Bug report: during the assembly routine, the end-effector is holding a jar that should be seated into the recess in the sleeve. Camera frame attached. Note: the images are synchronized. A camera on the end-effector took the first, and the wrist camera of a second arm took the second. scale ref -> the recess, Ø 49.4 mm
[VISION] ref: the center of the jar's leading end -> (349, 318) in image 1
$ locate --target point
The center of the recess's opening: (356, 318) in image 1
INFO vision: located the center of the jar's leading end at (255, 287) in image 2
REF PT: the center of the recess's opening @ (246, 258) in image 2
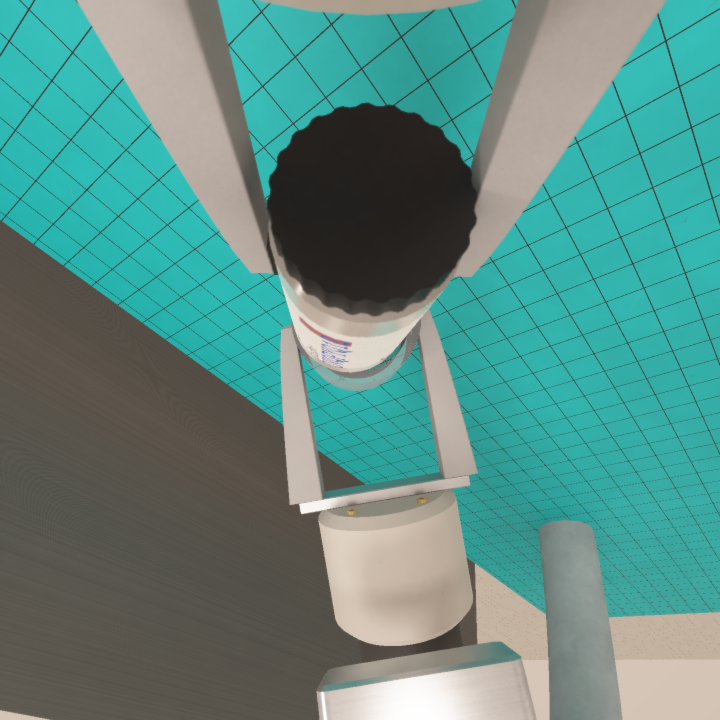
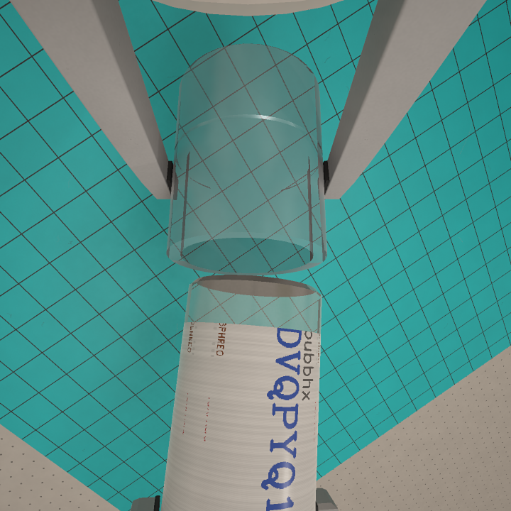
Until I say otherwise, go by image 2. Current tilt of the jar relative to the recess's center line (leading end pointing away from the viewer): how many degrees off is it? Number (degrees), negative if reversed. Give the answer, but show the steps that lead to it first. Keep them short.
If it were straight, the jar would be seen about 79° from end-on
It's seen about 81° from end-on
Its rear end leans 81 - 79 = 2° away from the viewer, so its leading end points toward the viewer
So: -2
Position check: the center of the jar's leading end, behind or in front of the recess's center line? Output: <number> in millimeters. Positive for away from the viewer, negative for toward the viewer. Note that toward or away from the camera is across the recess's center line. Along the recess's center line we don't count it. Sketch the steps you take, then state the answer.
Leading end at (255, 287), recess at (246, 258)
Gap along the axis ≈ 11.3 mm
Pushed straight in, it lands at (255, 257)
Its miss has a component of 1.1 px toward the viewer
Scale that way ≈ 0.71 px/mm
Offset = 1.1 / 0.71 = 1.5 mm
So: -1.5
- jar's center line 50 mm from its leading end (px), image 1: (355, 284)
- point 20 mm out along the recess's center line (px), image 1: (355, 309)
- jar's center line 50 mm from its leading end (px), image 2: (243, 436)
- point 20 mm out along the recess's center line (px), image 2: (245, 311)
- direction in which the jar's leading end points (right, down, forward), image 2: [0.08, -0.97, 0.24]
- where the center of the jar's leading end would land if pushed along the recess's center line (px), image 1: (349, 323)
